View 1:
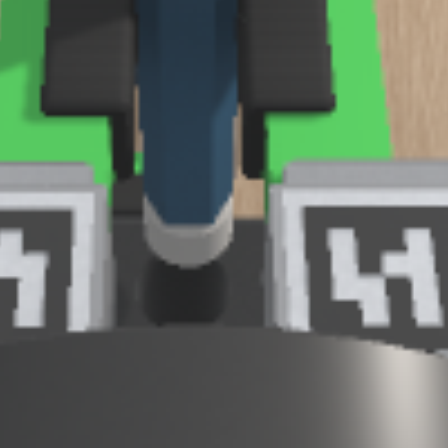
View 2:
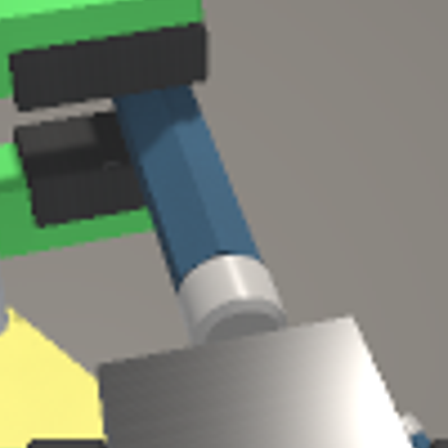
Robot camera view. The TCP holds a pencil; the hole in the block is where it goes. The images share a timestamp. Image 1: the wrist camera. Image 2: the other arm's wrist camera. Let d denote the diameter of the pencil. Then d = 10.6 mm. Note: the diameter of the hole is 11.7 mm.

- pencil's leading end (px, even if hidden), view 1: [188, 230]
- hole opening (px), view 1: [183, 288]
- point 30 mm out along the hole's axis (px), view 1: [181, 155]
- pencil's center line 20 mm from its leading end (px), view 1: [187, 138]
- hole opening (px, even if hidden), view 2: [238, 412]
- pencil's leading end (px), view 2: [242, 341]
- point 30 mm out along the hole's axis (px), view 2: [173, 227]
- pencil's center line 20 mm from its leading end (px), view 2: [198, 223]
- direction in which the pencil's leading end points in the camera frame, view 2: [0.26, 0.71, -0.66]
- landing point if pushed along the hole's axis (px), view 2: [265, 402]
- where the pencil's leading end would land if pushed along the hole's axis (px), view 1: [188, 268]
